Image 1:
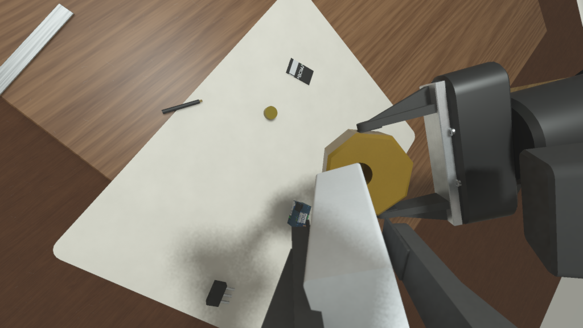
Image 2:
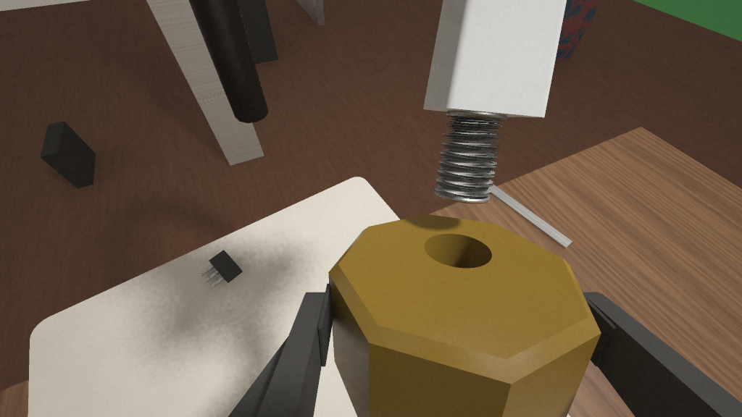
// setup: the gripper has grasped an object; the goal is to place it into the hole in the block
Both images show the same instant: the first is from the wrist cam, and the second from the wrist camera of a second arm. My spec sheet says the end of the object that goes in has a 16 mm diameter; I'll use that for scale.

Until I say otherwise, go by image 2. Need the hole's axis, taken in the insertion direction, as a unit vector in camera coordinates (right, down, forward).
[0.00, 0.92, 0.40]
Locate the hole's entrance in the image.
[457, 249]
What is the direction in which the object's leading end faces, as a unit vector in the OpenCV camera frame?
[-0.09, 0.95, 0.30]
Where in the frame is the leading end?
[460, 196]
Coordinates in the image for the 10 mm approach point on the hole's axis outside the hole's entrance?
[461, 214]
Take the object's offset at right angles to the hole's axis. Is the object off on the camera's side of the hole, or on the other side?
the other side
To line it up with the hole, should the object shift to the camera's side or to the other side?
the camera's side
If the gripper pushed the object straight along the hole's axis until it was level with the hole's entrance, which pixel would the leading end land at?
[456, 227]
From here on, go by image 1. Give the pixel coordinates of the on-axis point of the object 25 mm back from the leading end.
[343, 191]
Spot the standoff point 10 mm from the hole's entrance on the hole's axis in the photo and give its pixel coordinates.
[362, 179]
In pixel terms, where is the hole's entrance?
[359, 175]
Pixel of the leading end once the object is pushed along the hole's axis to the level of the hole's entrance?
[339, 175]
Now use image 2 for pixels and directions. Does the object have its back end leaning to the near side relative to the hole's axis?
No
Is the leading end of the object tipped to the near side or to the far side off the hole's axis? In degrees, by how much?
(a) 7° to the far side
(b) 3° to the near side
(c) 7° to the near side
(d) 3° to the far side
c
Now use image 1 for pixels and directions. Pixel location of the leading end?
[341, 179]
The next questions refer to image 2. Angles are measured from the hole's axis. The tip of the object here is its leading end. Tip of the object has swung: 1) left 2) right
1
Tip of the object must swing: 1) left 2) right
2
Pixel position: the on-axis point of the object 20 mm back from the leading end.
[474, 123]
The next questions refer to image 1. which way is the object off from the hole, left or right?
left
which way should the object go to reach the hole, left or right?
right
